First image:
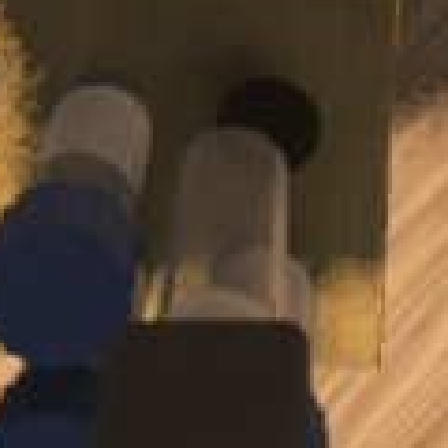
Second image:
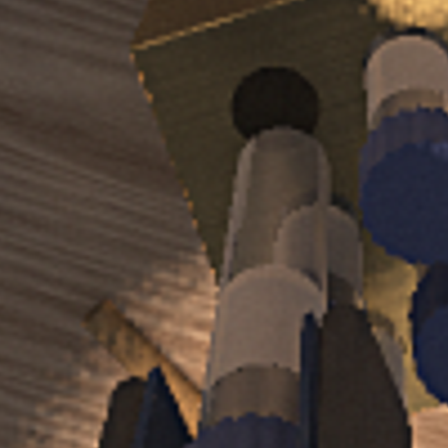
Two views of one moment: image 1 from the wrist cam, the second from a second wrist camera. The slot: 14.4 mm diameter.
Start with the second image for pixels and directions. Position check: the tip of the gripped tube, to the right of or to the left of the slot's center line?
right

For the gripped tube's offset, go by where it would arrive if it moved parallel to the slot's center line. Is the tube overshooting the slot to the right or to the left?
right

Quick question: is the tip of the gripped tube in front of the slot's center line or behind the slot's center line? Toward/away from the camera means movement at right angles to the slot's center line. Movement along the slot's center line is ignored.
behind
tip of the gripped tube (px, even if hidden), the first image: (234, 174)
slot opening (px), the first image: (268, 127)
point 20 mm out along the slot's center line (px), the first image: (265, 183)
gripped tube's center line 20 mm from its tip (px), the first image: (228, 238)
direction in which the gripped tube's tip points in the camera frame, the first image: [0.01, -0.25, 0.97]
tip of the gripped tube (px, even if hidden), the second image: (283, 167)
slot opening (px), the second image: (275, 109)
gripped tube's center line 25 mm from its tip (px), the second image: (277, 236)
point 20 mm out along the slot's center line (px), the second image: (270, 154)
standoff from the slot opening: 16.1 mm
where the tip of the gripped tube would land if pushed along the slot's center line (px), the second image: (286, 130)
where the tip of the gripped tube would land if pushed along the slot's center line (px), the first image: (238, 130)
